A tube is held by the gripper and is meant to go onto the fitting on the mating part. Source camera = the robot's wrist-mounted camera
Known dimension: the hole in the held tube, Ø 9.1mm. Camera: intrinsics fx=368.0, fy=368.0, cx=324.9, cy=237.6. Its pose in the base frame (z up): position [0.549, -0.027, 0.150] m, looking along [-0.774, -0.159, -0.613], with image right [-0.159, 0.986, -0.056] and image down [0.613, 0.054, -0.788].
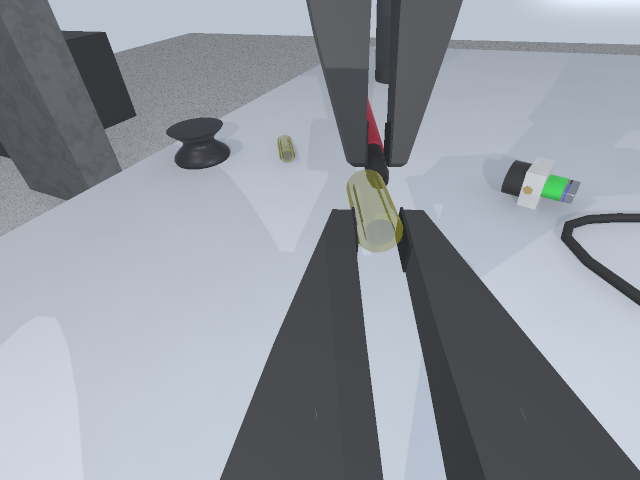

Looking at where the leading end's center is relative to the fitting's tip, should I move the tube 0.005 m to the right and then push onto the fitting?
No. Swing the tube's tail end 3° to the left and 9° away from the viewer, pivoting on its leading end. Then make that move, and push it straight on.
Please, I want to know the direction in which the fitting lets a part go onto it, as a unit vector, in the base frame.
[-0.98, -0.19, 0.07]
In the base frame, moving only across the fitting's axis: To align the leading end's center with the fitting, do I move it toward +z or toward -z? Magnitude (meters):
0.001 m +z
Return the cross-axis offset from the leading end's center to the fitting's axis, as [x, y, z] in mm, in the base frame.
[-0.9, 5.3, 1.1]
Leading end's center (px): (365, 186)
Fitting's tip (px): (379, 181)
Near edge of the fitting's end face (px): (377, 173)
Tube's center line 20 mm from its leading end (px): (373, 212)
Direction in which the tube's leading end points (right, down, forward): [-0.04, -0.53, 0.84]
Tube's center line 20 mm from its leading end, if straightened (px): (372, 221)
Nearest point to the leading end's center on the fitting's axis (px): (380, 183)
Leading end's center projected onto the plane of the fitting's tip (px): (364, 184)
